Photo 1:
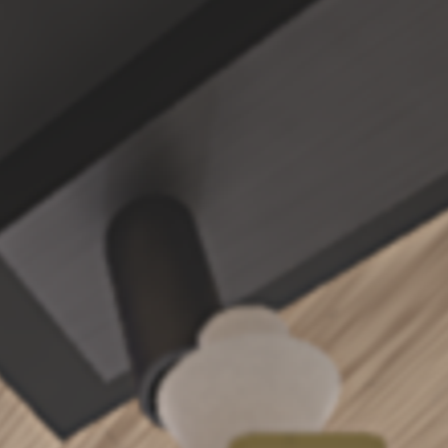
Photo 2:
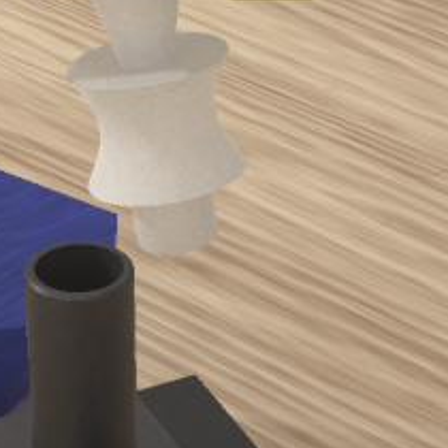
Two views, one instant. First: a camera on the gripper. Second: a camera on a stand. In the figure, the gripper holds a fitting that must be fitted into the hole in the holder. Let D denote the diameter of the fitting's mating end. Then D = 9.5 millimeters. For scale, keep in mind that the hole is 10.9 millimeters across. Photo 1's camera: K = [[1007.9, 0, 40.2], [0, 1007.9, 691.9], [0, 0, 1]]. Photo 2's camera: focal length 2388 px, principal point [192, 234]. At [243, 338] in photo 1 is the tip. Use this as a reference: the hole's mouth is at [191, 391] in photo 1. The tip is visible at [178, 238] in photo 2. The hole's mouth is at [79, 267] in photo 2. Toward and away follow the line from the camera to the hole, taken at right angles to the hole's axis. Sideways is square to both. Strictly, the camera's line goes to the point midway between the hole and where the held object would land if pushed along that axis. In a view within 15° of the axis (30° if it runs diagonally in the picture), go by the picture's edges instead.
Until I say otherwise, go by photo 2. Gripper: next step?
Tilt the fitting's back end 9° right and 9° to the near side, pivoting on its tip. Shift the fitting 11.9 mm left and 5.2 mm to the far side. Then push it straight in.
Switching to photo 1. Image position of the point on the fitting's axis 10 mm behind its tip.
[248, 412]
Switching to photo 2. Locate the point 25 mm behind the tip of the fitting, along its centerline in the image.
[143, 37]
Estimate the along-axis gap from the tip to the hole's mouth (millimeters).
7.1 mm
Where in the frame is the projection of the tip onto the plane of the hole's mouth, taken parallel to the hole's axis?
[178, 289]
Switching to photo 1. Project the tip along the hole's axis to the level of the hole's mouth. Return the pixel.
[230, 298]
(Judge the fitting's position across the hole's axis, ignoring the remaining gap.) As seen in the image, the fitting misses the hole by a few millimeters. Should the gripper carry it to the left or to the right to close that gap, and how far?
To the left, 7.2 mm
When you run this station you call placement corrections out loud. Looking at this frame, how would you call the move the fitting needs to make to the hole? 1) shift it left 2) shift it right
1
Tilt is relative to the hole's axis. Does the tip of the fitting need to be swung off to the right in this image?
No.
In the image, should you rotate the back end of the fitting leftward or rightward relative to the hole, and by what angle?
Rightward, 10°
